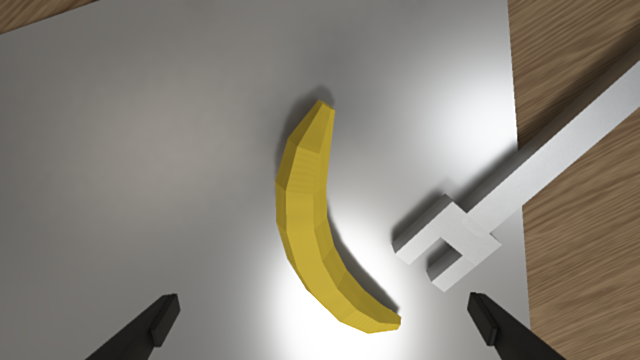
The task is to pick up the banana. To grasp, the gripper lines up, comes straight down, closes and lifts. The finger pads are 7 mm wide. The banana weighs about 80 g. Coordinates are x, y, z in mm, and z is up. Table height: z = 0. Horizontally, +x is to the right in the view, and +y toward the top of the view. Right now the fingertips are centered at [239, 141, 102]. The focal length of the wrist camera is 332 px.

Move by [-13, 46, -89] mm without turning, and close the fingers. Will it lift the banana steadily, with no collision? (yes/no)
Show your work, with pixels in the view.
Open fingertips: [208, 115] and [388, 113]
Their height above the table: 13 mm
Way in: clear.
The fingers overlap it by 1 mm from their tips.
They meet a corner or a slope.
That's too steep for friction to hold.
Answer: no

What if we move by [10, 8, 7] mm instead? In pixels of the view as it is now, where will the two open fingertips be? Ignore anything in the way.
[199, 295] and [514, 294]

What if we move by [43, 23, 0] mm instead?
[307, 242] and [621, 240]

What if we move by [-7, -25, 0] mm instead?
[171, 357] and [436, 356]

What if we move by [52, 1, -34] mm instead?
[331, 242] and [556, 241]
